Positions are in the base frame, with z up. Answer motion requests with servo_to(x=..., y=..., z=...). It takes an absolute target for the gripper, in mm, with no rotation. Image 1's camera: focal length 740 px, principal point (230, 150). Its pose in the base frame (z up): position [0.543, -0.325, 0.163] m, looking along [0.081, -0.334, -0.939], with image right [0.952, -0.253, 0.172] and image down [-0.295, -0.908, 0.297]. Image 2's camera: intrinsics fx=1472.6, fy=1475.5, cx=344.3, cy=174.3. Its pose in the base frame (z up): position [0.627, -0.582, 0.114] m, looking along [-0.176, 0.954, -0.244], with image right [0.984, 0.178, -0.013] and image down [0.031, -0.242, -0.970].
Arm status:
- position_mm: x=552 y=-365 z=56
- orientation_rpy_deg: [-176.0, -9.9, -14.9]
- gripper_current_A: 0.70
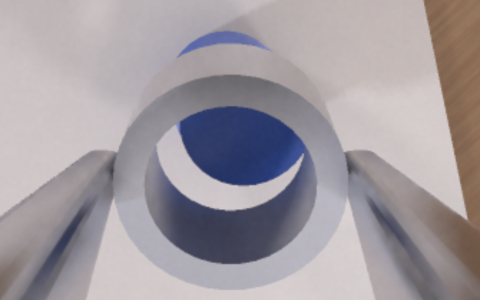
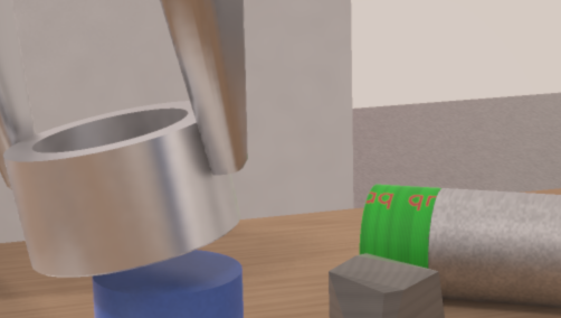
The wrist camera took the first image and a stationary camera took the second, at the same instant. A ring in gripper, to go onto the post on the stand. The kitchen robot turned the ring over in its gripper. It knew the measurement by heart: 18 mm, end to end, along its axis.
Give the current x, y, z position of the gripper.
x=552 y=-365 z=56

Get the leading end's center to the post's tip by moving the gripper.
servo_to(x=556, y=-364, z=51)
